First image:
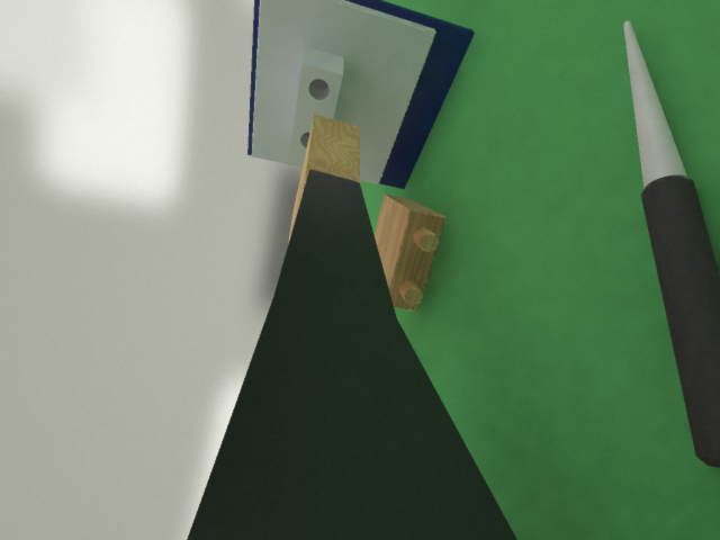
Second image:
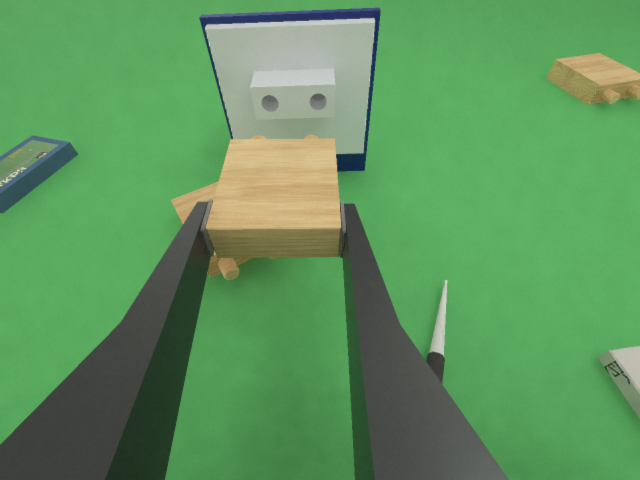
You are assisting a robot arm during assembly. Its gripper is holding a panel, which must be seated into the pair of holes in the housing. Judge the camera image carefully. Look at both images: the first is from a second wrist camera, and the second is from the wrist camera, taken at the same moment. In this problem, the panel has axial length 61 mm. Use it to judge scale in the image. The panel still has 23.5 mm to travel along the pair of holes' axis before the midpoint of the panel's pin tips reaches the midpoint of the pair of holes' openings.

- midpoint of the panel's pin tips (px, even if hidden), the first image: (324, 157)
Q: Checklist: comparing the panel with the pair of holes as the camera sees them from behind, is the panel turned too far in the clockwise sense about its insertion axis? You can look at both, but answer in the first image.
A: Yes
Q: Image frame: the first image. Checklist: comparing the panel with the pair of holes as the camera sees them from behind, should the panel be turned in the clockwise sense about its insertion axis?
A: No
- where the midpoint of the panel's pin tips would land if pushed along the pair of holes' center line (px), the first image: (326, 127)
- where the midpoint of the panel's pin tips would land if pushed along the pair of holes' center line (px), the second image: (288, 115)
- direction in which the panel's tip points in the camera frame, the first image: [-0.01, -0.77, 0.64]
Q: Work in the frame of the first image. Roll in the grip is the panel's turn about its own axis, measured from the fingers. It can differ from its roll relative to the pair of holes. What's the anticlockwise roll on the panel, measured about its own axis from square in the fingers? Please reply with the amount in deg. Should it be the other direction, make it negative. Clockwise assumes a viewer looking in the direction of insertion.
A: 2
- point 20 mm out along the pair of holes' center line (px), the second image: (292, 124)
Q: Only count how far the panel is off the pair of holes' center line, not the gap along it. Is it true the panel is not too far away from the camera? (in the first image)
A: No
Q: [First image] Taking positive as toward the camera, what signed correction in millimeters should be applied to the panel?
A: +4.1 mm
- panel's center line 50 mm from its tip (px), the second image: (278, 220)
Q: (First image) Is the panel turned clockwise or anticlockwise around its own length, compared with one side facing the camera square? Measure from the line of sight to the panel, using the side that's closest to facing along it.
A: clockwise
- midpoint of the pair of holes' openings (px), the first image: (314, 116)
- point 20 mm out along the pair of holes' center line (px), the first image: (310, 141)
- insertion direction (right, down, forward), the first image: [-0.01, -0.77, 0.64]
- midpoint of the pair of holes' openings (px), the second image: (294, 102)
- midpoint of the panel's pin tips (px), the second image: (285, 141)
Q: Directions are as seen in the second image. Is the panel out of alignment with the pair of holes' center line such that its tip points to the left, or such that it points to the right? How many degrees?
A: 0°
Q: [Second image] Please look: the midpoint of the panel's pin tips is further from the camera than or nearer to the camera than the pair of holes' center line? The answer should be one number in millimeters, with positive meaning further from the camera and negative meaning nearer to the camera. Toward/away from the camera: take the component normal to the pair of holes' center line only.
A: 6.9
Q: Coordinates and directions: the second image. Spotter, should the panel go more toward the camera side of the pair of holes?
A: Yes
